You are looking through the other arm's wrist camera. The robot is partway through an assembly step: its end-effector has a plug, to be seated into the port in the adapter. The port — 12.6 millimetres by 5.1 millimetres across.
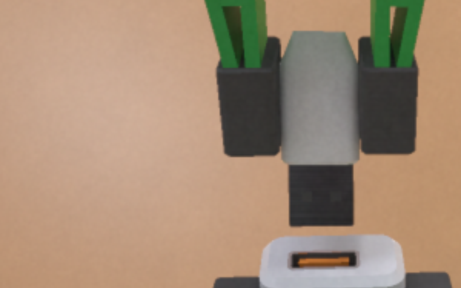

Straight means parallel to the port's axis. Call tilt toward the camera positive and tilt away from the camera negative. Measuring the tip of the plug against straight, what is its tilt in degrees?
+18°
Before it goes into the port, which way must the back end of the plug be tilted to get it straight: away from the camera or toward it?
The back end must be tilted 18° toward the camera.
